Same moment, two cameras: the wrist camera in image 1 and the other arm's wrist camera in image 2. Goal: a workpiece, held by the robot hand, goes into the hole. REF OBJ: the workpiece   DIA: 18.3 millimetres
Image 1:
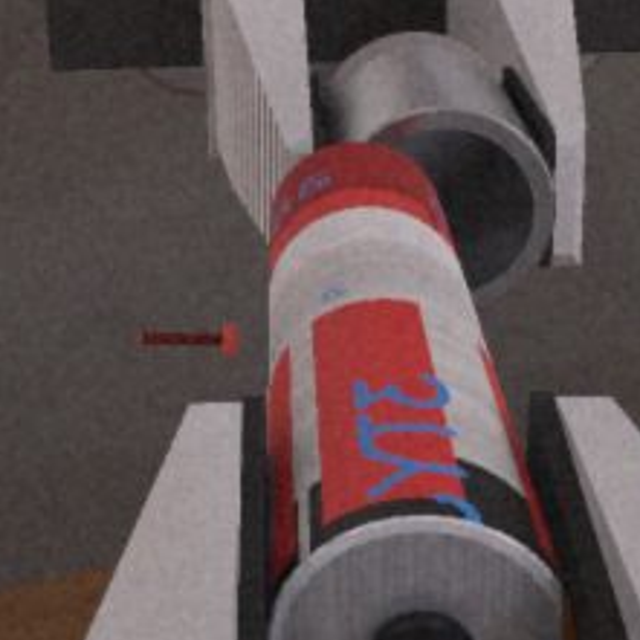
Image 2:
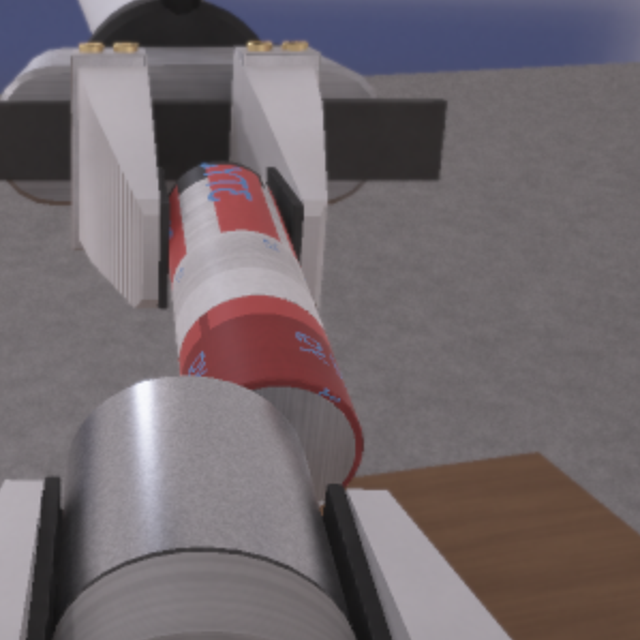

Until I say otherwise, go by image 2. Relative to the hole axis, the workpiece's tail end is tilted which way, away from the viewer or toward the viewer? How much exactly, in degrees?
Away, 0.1°
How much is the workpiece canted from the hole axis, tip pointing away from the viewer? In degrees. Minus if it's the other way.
-0.1
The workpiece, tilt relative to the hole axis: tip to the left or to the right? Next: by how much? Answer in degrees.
Right, 0.1°
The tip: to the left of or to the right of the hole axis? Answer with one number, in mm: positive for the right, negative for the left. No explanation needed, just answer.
9.7
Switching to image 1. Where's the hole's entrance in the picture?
(442, 214)
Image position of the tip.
(355, 220)
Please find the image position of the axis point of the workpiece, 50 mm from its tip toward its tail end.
(398, 499)
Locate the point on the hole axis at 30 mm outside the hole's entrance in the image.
(485, 346)
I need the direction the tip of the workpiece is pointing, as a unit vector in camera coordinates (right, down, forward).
[0.05, -0.29, 0.96]
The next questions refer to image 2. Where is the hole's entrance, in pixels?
(184, 473)
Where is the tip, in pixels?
(275, 452)
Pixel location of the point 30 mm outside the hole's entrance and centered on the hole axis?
(171, 328)
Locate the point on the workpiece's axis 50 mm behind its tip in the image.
(228, 250)
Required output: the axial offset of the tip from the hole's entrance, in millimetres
3.0 mm
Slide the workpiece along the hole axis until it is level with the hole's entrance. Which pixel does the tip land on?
(279, 470)
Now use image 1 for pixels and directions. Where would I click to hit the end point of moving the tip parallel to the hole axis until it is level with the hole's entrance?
(353, 210)
